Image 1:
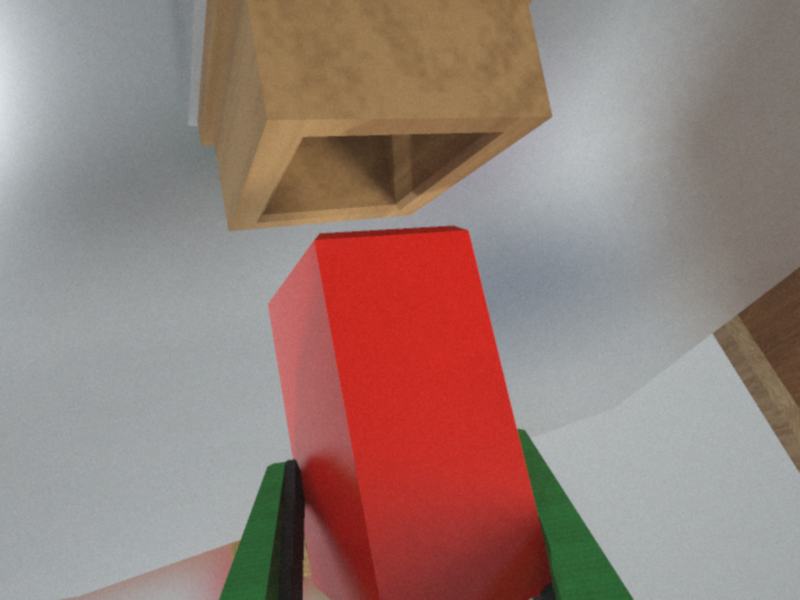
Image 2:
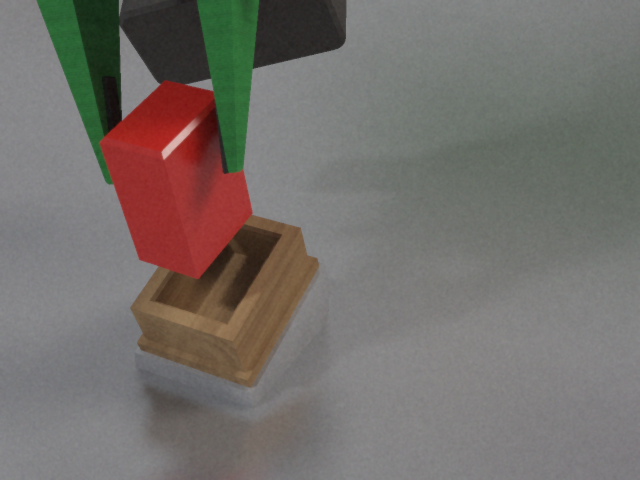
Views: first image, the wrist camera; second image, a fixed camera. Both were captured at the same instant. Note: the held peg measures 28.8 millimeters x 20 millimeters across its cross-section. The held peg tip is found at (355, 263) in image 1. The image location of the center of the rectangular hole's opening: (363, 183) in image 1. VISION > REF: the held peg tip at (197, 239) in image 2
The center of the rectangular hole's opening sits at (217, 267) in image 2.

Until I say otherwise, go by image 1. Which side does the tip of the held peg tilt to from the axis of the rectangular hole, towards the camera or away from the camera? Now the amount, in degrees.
7 degrees away
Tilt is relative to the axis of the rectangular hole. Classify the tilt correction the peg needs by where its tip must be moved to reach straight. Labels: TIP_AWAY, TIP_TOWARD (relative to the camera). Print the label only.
TIP_TOWARD
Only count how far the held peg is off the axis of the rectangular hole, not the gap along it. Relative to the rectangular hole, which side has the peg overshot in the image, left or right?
Left
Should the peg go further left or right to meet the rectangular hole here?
right
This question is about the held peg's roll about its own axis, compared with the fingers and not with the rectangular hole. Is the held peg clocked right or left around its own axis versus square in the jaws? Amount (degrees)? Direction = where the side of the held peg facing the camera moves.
24 degrees right
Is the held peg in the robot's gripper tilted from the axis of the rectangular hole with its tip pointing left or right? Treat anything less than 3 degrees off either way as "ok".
ok
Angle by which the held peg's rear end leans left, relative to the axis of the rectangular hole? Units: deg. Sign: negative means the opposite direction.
-1
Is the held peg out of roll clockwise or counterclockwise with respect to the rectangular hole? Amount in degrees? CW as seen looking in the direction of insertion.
2 degrees clockwise
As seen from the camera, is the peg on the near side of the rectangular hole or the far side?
near
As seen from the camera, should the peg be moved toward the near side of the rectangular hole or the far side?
far
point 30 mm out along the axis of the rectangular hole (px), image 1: (400, 389)
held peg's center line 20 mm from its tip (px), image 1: (383, 405)
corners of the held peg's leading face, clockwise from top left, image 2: (197, 203), (247, 217), (197, 278), (146, 261)
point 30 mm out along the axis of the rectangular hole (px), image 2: (191, 198)
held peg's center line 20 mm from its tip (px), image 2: (183, 185)
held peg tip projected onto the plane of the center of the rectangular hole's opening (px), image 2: (207, 264)
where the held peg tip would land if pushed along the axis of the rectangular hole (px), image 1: (341, 185)
